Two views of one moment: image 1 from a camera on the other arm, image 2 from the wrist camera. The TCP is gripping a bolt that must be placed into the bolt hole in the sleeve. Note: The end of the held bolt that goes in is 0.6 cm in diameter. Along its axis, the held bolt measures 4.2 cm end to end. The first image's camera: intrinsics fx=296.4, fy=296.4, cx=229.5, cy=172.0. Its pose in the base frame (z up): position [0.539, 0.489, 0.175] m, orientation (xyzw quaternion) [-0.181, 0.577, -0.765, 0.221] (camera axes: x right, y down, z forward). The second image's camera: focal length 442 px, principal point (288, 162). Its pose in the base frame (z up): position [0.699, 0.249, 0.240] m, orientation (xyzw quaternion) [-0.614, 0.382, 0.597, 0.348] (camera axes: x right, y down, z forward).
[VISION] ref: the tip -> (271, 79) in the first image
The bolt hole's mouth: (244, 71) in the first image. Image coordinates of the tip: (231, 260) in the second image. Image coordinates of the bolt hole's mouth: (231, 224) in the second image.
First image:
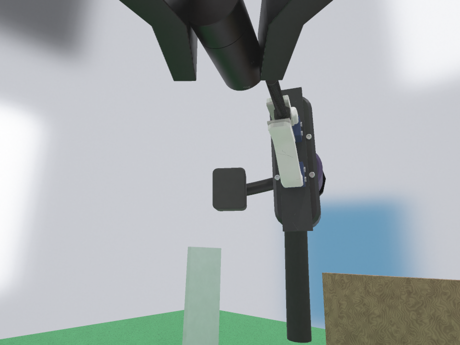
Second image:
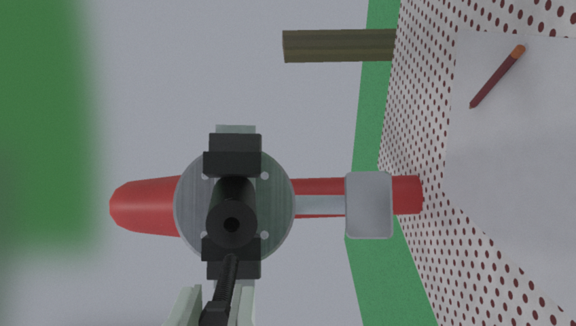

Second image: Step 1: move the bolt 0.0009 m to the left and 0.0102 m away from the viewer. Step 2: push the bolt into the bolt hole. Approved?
No. That move goes the wrong way. Tilt the bolt's back end 4.4 degrees to the right, pivoting on its tip. Move the bolt 0.0009 m to the left and 0.0102 m toward the viewer. Then push it straight in.

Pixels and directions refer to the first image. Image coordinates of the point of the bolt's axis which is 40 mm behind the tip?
(282, 114)

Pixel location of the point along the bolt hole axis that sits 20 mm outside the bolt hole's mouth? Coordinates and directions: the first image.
(255, 95)

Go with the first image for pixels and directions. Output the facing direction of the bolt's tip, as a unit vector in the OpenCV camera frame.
[-0.29, -0.24, -0.93]

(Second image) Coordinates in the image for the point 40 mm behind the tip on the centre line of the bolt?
(217, 320)

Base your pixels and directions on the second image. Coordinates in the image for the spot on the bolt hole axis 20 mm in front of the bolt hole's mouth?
(230, 246)

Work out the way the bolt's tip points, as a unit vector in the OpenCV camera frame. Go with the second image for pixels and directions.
[-0.02, -0.20, 0.98]

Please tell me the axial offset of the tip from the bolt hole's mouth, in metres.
0.0096 m

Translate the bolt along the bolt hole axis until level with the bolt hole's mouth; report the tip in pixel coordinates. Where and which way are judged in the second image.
(232, 249)

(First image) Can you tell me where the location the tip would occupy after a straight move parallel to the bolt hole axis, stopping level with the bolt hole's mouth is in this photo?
(266, 66)

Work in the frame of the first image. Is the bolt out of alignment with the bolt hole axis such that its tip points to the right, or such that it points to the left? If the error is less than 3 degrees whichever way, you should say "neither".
neither

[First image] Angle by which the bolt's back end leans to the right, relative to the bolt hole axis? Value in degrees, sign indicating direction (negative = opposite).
-1.0

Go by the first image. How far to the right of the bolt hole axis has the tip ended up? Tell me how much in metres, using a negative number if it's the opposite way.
+0.0098

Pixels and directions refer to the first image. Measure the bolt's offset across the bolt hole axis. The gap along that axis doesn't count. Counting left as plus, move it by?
9.8 mm
